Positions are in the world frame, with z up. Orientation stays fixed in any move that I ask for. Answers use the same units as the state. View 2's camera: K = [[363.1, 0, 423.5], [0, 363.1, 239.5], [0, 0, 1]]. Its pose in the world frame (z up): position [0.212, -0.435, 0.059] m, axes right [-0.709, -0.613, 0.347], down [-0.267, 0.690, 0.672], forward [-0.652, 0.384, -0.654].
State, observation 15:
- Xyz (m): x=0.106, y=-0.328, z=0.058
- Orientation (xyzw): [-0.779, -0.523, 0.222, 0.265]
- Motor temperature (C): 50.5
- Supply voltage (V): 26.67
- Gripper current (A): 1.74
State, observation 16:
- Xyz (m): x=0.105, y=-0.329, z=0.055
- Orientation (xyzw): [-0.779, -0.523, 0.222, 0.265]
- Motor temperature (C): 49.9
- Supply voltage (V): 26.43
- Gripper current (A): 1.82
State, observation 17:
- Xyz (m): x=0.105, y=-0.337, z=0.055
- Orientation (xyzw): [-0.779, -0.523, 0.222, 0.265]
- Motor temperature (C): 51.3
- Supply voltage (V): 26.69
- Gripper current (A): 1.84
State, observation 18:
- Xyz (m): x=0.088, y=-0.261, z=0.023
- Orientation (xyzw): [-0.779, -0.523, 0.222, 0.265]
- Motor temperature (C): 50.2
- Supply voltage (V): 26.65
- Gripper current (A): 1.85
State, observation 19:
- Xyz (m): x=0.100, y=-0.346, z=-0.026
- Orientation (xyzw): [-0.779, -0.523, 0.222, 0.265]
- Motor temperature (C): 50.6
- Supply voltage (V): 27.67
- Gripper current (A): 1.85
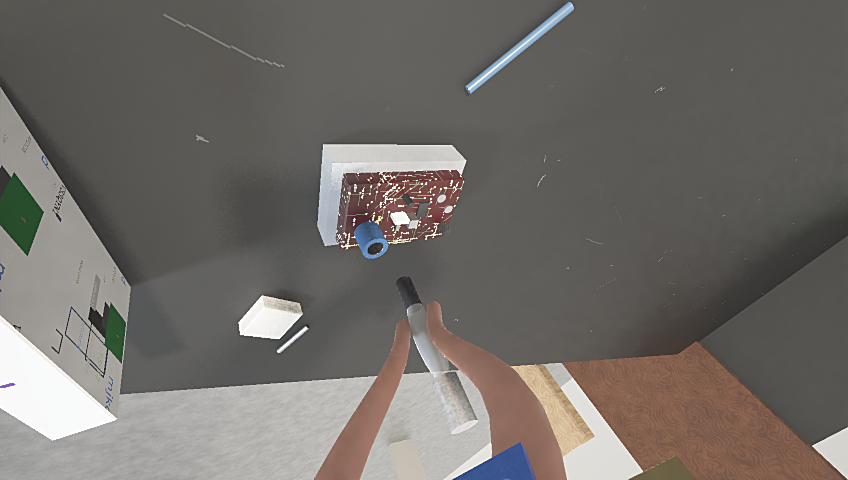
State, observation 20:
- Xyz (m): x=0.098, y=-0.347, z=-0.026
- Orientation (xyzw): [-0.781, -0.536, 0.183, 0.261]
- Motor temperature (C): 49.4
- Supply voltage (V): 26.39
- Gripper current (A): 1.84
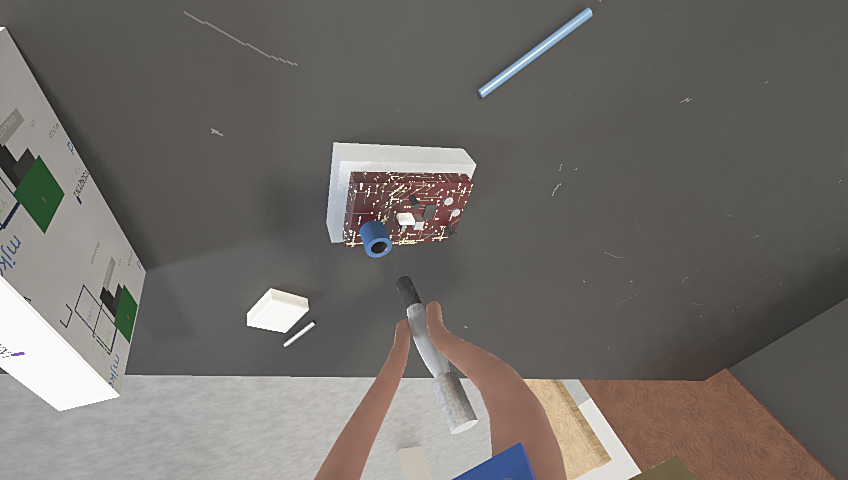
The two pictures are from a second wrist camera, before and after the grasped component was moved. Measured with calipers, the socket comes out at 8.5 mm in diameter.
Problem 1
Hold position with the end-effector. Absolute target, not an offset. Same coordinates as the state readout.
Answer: x=0.098, y=-0.347, z=-0.026
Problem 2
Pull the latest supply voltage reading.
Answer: 26.39 V
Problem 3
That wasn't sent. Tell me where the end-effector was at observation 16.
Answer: x=0.105, y=-0.329, z=0.055
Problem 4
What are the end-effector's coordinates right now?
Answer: x=0.098, y=-0.347, z=-0.026
